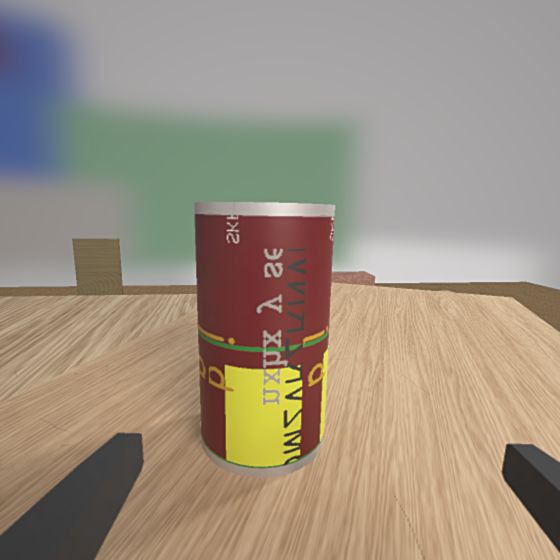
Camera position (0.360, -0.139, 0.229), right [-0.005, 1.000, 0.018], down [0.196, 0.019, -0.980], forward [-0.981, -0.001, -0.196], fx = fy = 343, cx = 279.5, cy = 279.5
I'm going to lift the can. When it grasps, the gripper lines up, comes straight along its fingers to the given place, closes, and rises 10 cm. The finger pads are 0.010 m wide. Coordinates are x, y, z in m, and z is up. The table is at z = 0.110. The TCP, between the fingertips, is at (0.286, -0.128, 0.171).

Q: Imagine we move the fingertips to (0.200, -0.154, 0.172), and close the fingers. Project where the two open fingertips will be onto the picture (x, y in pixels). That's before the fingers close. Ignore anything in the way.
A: (159, 327) and (338, 331)

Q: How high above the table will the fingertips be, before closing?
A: 0.062 m

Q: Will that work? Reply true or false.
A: true

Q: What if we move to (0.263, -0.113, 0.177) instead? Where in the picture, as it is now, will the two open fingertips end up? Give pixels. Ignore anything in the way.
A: (221, 380) and (508, 387)

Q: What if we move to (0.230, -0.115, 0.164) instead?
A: (228, 372) and (445, 377)

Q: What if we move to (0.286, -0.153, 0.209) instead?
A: (23, 297) and (416, 306)

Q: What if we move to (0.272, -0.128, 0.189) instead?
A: (158, 355) and (481, 363)

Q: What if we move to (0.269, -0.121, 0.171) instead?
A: (188, 409) and (489, 417)
